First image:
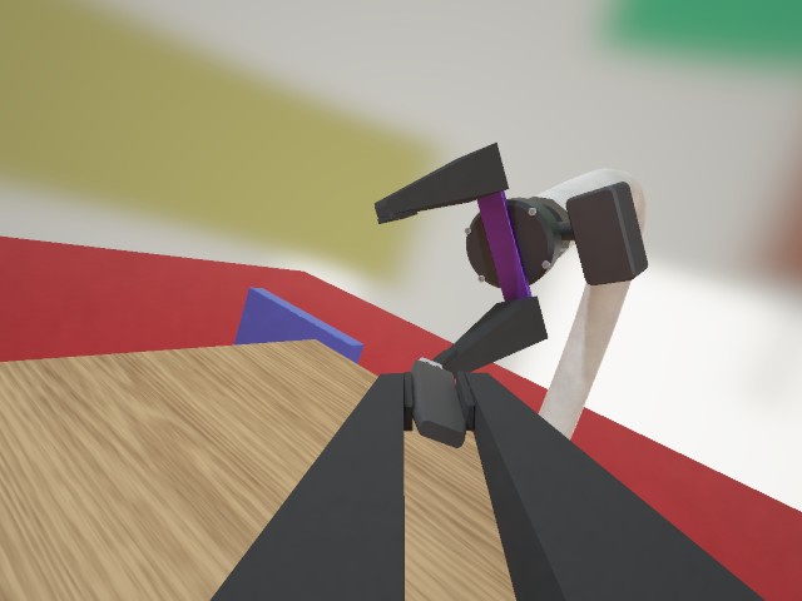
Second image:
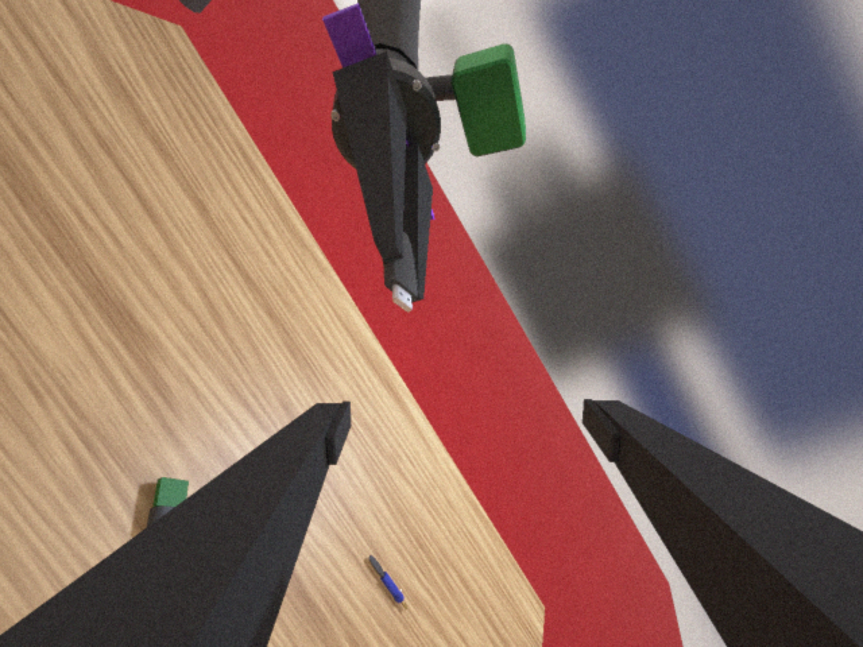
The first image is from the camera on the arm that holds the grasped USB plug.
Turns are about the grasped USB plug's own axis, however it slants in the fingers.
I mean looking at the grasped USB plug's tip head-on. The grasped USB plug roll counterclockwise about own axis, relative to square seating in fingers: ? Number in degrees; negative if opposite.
23
